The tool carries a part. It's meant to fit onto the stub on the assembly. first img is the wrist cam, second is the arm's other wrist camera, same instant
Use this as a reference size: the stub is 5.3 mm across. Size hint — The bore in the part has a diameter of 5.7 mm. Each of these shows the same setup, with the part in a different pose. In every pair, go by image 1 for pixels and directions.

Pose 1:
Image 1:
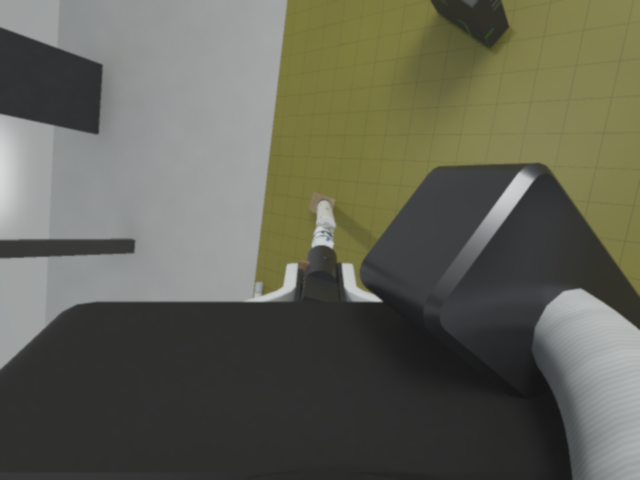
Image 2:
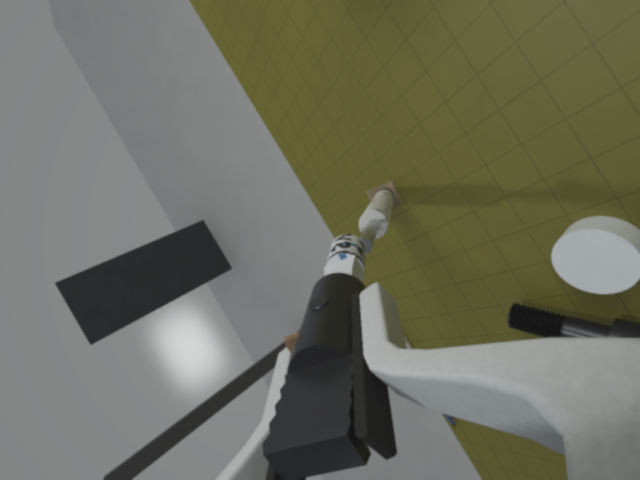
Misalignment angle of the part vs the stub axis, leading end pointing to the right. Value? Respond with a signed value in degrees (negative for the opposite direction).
+2

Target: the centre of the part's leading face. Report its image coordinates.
(323, 235)

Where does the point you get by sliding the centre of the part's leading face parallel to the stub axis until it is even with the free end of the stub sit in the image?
(323, 232)

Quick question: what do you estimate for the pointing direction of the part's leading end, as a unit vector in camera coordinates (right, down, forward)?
[0.03, -0.38, 0.92]

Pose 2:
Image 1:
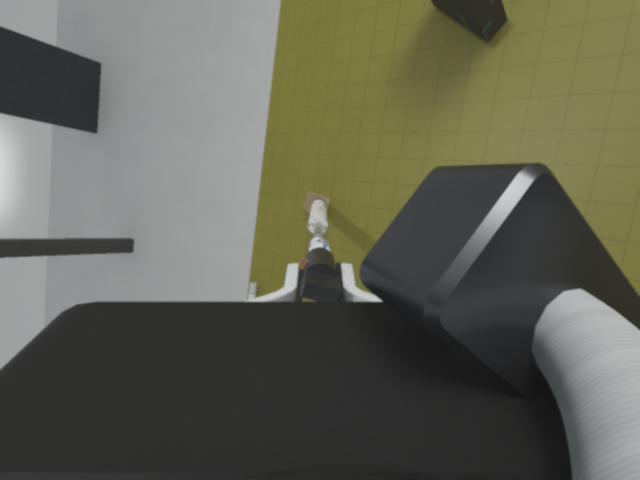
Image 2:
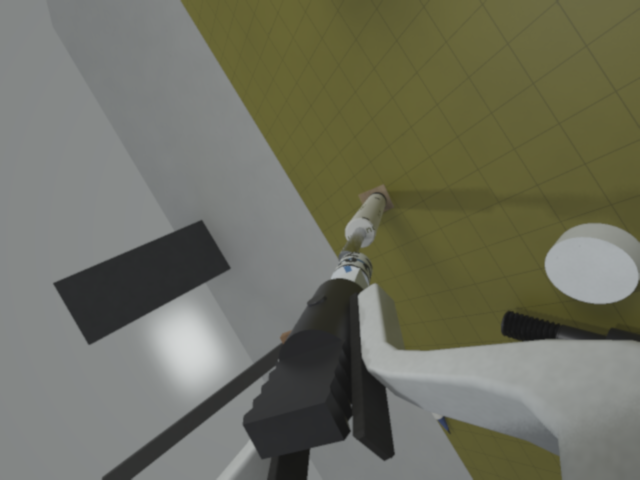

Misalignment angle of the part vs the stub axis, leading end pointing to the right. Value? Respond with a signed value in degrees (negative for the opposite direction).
-1

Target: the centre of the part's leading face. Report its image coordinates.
(319, 246)

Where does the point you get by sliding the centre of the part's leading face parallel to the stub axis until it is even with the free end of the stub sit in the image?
(319, 245)

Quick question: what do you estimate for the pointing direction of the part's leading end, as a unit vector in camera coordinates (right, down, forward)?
[-0.01, -0.23, 0.97]

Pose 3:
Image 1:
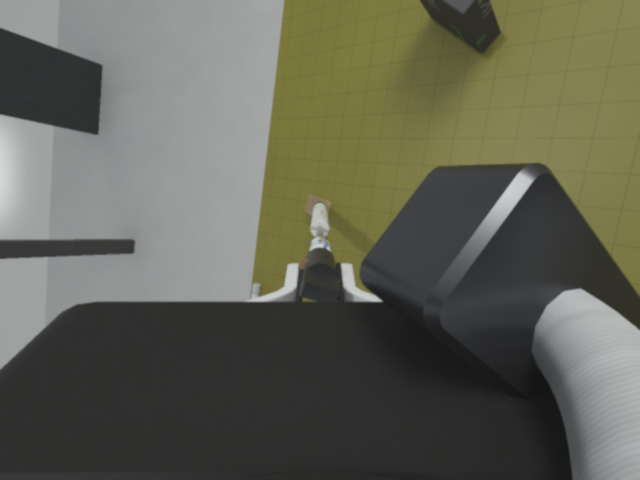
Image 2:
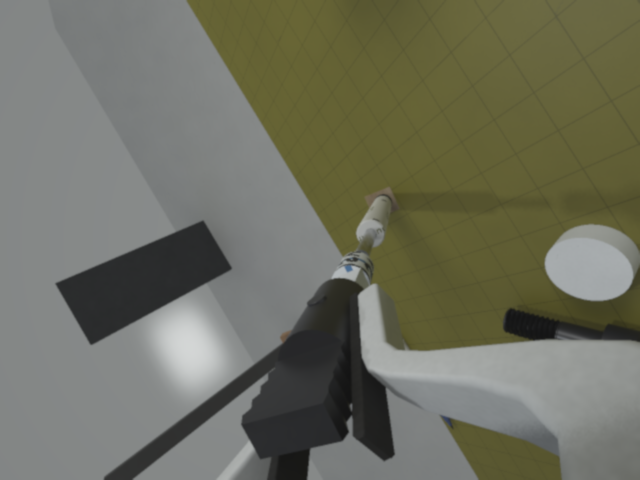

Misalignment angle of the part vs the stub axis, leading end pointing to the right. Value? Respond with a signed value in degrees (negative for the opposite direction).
0

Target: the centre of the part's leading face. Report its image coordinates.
(320, 246)

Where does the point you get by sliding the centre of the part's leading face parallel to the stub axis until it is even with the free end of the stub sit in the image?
(320, 241)

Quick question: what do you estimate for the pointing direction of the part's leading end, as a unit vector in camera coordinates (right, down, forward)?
[0.00, -0.22, 0.97]
